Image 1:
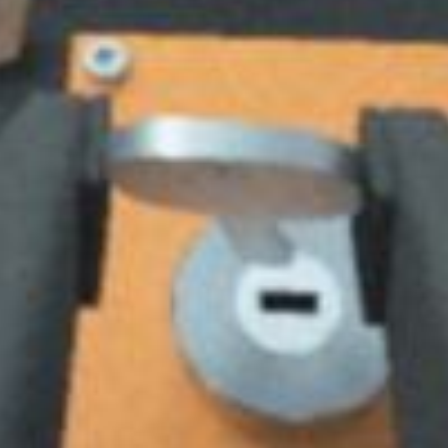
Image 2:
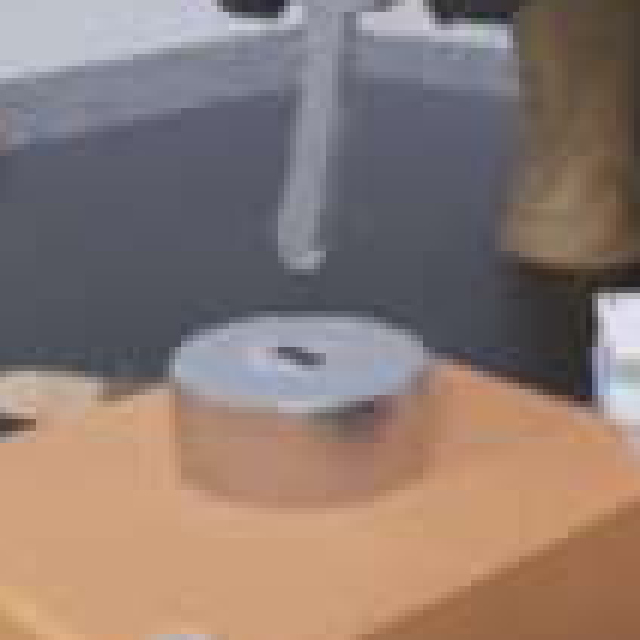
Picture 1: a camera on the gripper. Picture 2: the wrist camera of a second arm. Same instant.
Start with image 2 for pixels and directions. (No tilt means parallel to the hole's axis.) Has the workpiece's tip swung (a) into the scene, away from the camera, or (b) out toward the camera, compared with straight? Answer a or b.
b

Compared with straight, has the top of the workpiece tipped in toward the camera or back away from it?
It has tipped 2.2 degrees back away from the camera.

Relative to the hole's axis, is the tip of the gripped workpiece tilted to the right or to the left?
left

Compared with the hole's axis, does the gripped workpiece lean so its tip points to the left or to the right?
left

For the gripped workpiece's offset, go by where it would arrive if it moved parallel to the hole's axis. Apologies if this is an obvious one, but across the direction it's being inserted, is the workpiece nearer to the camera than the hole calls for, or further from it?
nearer

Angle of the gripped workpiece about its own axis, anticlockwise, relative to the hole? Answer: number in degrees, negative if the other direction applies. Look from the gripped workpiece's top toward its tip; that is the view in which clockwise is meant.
-1.9
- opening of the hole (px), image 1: [288, 302]
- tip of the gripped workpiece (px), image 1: [271, 258]
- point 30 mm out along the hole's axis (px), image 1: [288, 217]
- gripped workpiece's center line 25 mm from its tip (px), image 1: [250, 210]
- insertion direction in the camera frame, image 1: [0.19, 0.48, 0.85]
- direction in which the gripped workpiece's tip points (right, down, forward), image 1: [0.28, 0.36, 0.89]
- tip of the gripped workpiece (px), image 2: [297, 267]
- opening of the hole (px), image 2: [299, 356]
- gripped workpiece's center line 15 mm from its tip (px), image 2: [314, 135]
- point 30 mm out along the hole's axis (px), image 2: [291, 99]
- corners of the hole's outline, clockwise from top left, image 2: [266, 351], [287, 344], [333, 361], [312, 368]
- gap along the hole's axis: 11.5 mm
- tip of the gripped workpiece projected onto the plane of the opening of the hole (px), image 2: [300, 364]
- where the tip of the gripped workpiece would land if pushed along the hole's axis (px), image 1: [272, 288]
